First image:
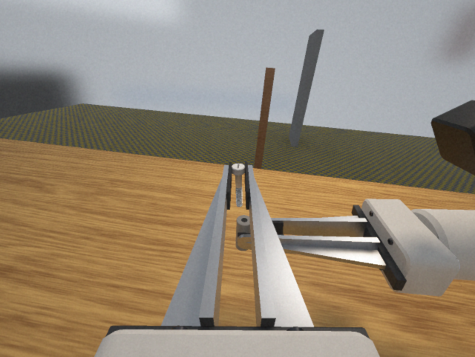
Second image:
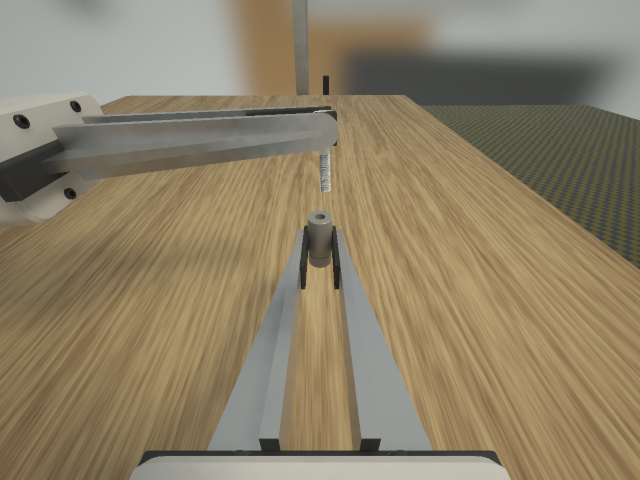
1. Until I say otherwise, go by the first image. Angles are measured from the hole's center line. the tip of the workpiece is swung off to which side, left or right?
right
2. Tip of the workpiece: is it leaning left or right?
Right.
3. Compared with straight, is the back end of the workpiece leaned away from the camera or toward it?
Toward the camera
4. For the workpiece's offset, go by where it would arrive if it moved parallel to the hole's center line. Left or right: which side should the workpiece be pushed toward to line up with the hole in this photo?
right
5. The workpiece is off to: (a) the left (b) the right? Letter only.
a
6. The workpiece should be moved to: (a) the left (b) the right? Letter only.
b
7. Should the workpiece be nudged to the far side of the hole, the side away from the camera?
No
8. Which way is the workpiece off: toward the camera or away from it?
Away from the camera, 3.8 mm.
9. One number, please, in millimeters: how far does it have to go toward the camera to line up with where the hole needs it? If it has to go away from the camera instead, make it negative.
+3.8 mm
